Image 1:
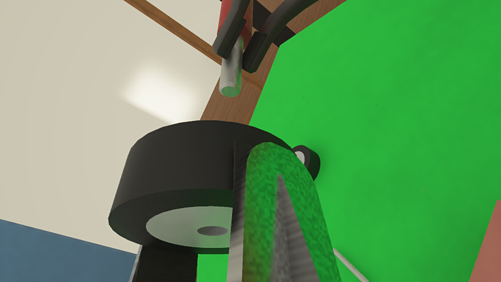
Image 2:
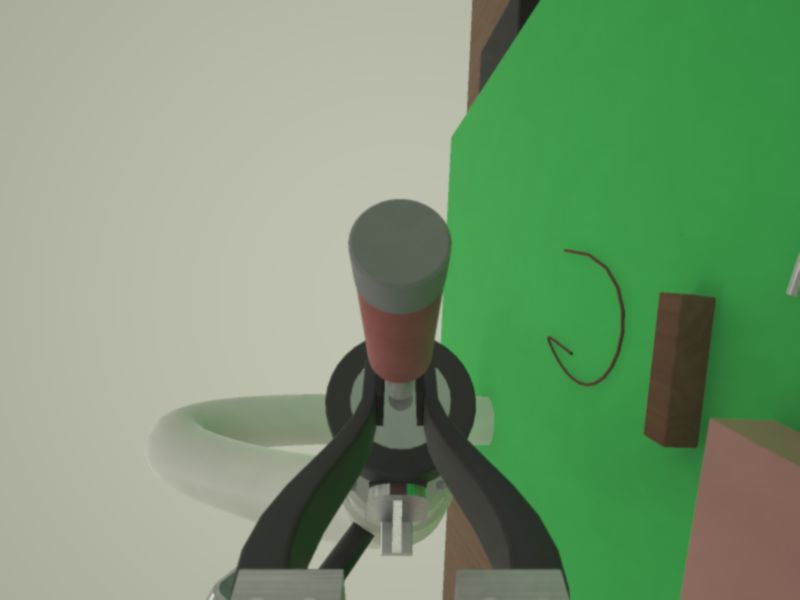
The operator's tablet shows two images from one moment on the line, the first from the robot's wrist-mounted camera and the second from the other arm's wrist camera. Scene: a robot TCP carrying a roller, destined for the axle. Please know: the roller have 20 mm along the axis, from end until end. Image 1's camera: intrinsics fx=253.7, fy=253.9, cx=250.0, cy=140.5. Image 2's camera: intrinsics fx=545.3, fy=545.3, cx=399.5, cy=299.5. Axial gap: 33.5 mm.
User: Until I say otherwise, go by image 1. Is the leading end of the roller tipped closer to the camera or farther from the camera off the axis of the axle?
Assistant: farther
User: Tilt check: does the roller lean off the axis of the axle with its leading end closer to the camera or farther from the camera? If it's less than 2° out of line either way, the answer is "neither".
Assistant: farther
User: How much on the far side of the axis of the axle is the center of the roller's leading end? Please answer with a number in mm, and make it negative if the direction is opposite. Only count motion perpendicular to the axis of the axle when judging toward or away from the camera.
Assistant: 4.0
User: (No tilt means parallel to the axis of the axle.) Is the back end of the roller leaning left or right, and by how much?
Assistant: Right, 2.2°
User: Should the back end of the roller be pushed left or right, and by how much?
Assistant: Left, 2.2°
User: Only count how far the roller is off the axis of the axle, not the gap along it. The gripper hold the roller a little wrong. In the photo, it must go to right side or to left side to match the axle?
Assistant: Right side
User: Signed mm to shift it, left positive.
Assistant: -1.8 mm
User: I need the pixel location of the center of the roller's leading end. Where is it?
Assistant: (216, 173)
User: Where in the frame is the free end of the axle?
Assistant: (229, 91)
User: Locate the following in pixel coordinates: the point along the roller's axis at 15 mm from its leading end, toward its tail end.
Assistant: (213, 216)
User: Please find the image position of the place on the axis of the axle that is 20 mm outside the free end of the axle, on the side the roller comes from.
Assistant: (225, 134)
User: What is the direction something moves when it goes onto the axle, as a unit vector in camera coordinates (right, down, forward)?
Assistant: [0.03, -0.85, 0.52]
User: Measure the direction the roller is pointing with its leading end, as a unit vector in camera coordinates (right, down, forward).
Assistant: [-0.03, -0.80, 0.60]
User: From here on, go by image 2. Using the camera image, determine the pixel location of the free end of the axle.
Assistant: (400, 386)
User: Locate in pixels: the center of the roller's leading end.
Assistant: (400, 398)
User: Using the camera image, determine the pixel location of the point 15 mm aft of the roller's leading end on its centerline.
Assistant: (400, 412)
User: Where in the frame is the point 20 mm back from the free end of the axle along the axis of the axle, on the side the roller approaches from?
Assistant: (400, 402)
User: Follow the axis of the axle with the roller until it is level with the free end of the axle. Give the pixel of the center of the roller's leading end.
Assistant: (400, 373)
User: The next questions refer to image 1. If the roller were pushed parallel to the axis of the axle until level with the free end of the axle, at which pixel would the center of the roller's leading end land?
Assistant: (224, 97)
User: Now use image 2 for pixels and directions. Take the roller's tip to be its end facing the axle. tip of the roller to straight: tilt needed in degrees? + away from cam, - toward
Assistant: -6.2°
